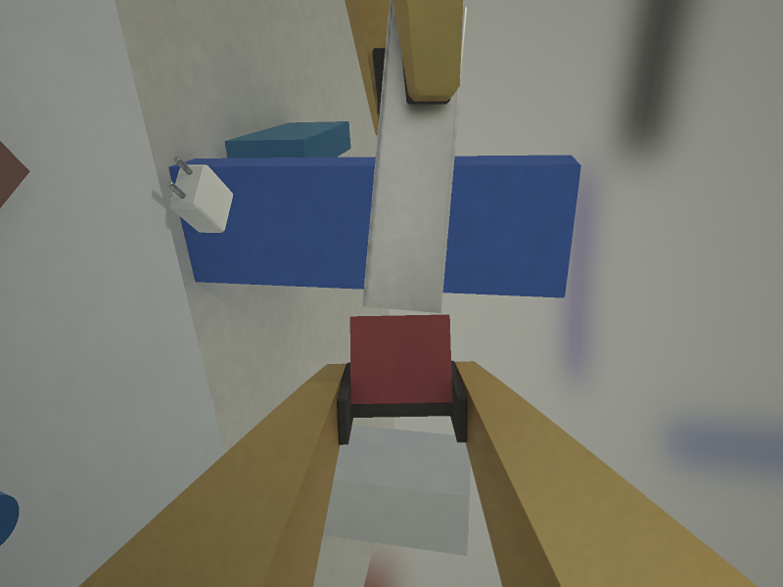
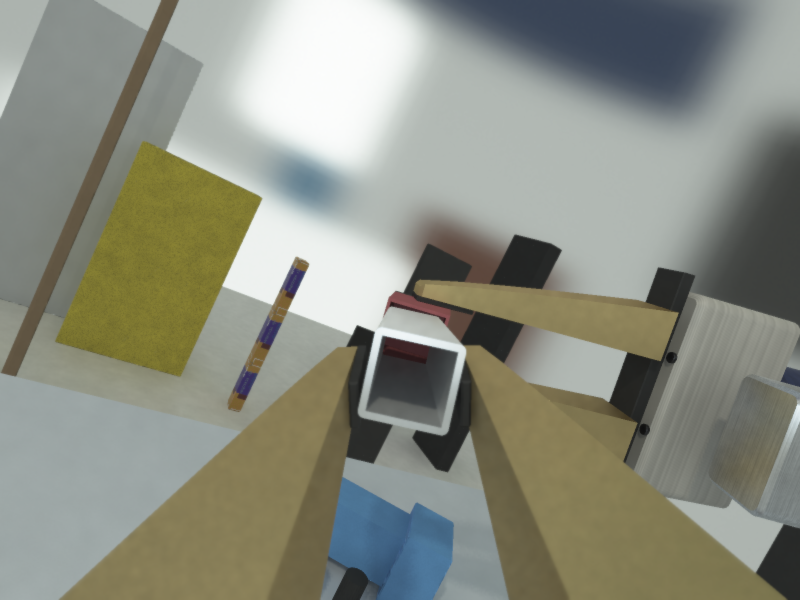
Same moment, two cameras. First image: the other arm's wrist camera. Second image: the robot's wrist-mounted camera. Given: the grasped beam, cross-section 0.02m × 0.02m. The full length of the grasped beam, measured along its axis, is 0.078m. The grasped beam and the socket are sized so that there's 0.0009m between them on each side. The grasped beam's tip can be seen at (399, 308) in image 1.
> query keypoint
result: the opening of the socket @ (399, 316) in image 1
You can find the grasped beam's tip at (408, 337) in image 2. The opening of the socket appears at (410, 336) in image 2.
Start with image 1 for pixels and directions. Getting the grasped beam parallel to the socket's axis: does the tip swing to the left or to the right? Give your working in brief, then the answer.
Tip at (399, 308)
50 mm back along its center line: (415, 125)
If it were straight, that would be at (395, 129)
The difference has a component of 19.7 px to the right
At about 3.63 px/mm, that's 19.7 / 3.63 = 5.4 mm
Its tail end leans asin(5.4 / 50) = 6° that way, so its tip points to the left
Final answer: Right

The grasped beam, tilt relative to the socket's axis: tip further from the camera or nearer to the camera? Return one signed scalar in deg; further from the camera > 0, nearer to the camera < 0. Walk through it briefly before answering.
Tip at (399, 308)
50 mm back along its center line: (415, 125)
If it were straight, that would be at (395, 129)
The difference has a component of 5.3 px nearer to the camera
At about 1.53 px/mm, that's 5.3 / 1.53 = 3.5 mm
Its tail end leans asin(3.5 / 50) = 4° that way, so its tip points further from the camera
Final answer: 4

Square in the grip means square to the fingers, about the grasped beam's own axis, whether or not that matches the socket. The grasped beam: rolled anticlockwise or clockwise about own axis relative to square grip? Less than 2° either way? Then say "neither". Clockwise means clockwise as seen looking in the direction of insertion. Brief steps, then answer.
Across its tip, its midline runs from (362, 305) to (436, 311)
Square in the fingers, that would run from (363, 305) to (434, 311)
So it's rolled about 13° clockwise
Final answer: Clockwise

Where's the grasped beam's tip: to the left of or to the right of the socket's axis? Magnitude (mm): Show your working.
Tip at (399, 308), socket at (399, 316)
Gap along the axis ≈ 2.2 mm
Pushed straight in, it lands at (399, 316)
Its miss has a component of 0.2 px to the right
Scale that way ≈ 3.72 px/mm
Offset = 0.2 / 3.72 = 0.1 mm
Final answer: 0.1 mm right
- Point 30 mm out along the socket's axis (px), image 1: (397, 207)
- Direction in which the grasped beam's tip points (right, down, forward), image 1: [-0.09, 1.00, -0.02]
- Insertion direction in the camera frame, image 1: [0.02, 1.00, -0.09]
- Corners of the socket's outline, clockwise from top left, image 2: (390, 301), (446, 318), (429, 371), (375, 355)
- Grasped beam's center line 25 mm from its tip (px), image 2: (409, 346)
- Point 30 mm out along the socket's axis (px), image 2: (402, 355)
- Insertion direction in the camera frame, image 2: [0.11, -0.11, 0.99]
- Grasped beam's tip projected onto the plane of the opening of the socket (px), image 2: (409, 336)
